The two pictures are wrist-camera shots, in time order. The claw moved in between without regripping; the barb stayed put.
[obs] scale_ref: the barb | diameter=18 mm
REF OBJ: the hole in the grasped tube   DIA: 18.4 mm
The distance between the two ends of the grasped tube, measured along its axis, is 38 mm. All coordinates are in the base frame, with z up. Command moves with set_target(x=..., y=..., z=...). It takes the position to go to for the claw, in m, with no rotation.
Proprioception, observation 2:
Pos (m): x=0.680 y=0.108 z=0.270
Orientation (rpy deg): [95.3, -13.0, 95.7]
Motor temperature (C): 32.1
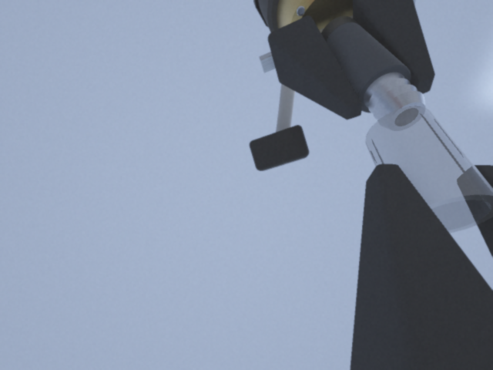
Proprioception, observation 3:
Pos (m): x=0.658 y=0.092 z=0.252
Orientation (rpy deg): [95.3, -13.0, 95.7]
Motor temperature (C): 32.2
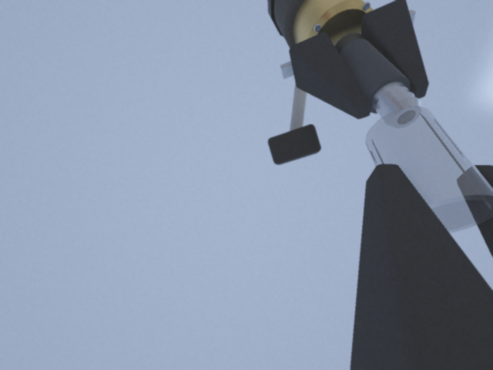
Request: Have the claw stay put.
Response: set_target(x=0.658, y=0.092, z=0.252)
